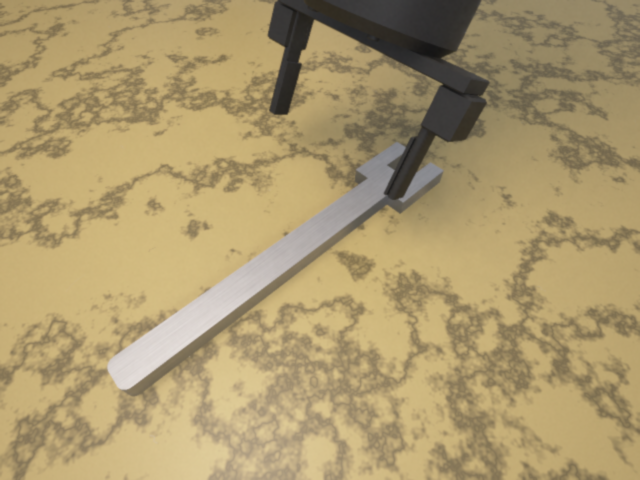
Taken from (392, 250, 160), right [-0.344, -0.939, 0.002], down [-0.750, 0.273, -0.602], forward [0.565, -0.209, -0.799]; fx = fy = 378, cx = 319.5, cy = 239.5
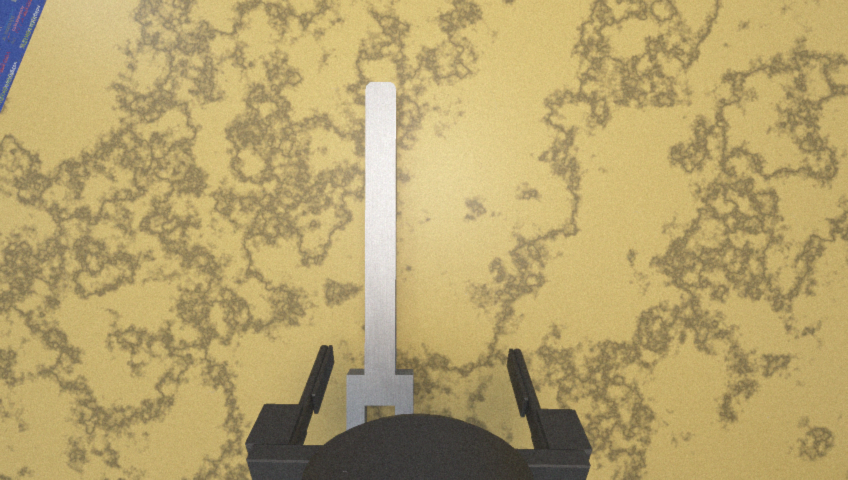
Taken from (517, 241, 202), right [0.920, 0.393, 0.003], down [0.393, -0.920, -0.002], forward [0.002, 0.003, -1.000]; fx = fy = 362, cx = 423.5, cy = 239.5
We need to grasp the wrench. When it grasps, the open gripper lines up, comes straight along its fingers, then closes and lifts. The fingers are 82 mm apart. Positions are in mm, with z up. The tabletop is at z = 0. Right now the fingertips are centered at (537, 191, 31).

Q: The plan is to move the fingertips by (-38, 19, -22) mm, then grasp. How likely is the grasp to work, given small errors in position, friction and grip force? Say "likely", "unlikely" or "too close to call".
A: too close to call

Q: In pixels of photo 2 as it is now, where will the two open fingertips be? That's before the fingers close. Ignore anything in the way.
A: (292, 279) and (446, 282)
